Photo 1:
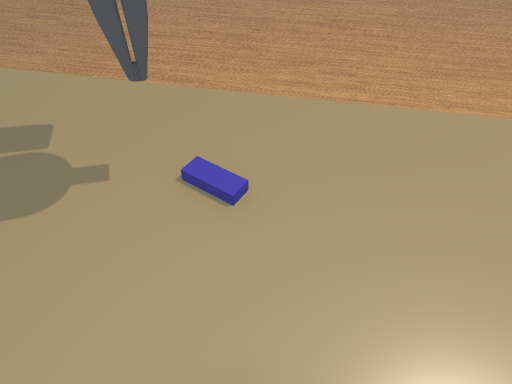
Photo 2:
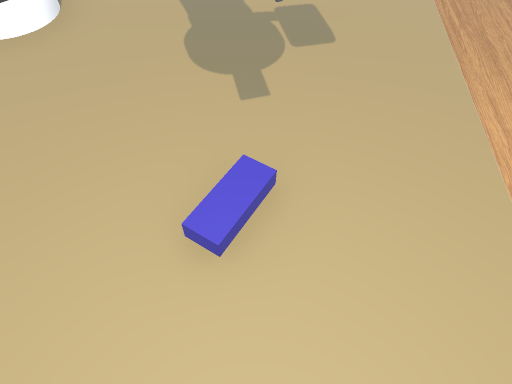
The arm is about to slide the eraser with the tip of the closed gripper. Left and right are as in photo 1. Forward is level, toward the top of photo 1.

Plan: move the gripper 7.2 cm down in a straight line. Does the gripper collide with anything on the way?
No.
